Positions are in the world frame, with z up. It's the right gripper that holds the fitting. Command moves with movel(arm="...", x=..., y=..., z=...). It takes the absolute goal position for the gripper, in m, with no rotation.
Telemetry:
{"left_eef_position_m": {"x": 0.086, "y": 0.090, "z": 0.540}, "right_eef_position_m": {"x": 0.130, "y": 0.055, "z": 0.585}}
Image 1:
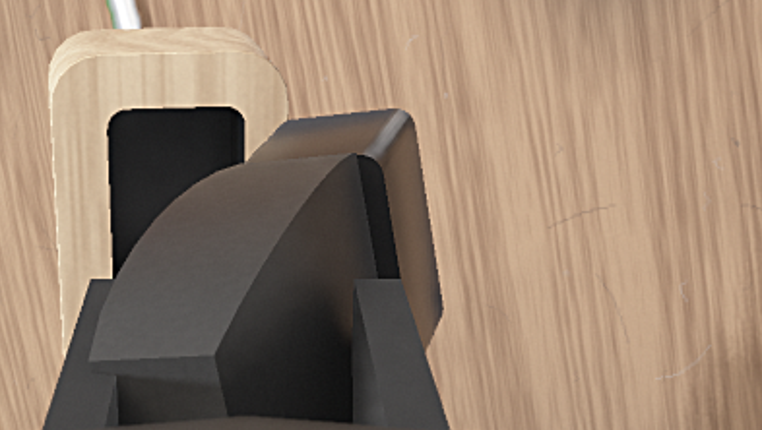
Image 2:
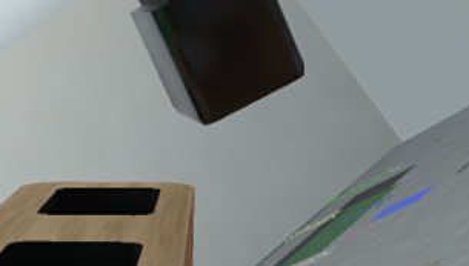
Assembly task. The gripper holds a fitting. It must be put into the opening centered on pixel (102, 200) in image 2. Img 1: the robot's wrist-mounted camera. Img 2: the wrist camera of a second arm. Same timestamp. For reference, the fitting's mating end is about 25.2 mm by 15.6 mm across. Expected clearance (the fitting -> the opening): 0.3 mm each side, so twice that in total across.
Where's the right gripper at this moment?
{"x": 0.130, "y": 0.055, "z": 0.585}
